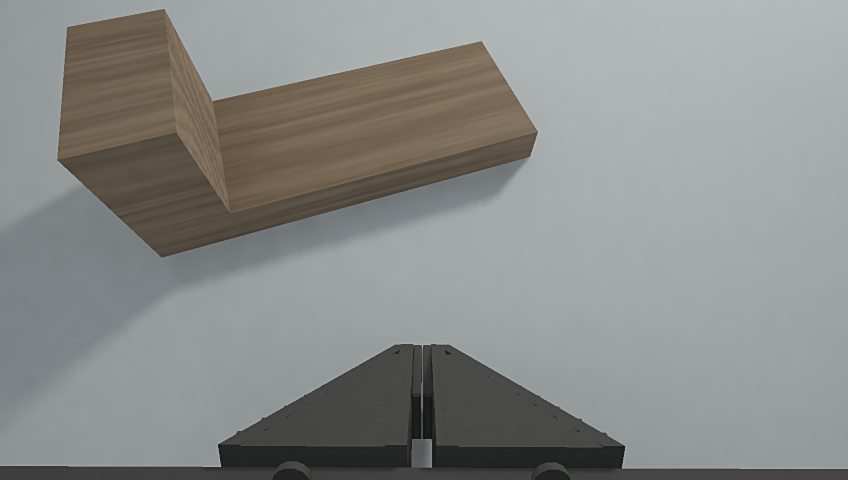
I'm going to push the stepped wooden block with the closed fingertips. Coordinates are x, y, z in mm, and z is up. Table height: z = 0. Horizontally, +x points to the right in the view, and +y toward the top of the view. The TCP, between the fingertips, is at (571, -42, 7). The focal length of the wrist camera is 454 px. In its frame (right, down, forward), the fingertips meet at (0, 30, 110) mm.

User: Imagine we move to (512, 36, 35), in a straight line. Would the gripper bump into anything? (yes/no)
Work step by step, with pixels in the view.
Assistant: Path of the gripper's tip: (422, 364) to (209, 53)
Height above the table: 7 mm to 35 mm
After 65 mm, a finger hits the stepped wooden block at (175, 134).
Answer: yes

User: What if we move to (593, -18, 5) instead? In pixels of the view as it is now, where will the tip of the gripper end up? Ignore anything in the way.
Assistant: (501, 279)
